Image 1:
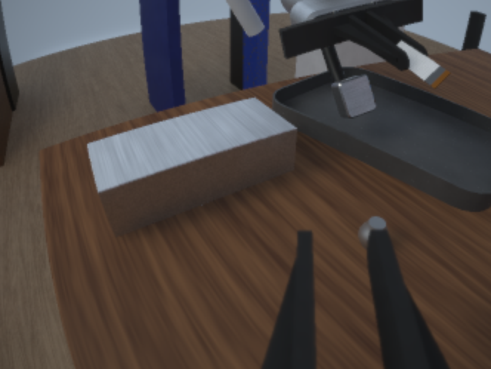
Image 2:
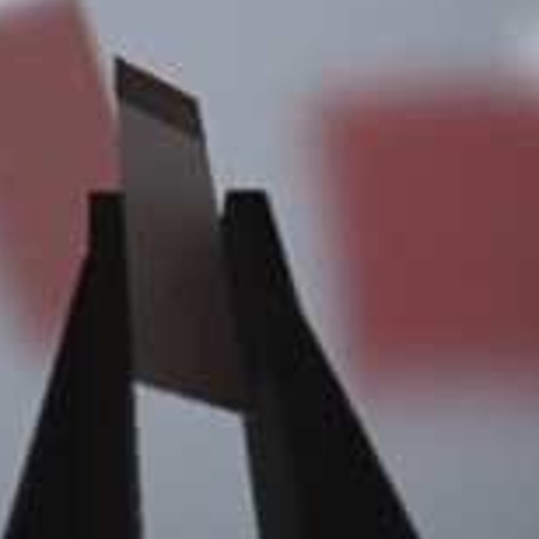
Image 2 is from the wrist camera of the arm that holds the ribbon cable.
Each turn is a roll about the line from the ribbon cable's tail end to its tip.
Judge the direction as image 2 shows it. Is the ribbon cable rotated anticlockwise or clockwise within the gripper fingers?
clockwise
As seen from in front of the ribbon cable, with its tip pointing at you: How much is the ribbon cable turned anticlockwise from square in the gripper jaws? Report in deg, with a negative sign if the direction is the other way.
32
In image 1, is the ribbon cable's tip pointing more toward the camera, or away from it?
toward
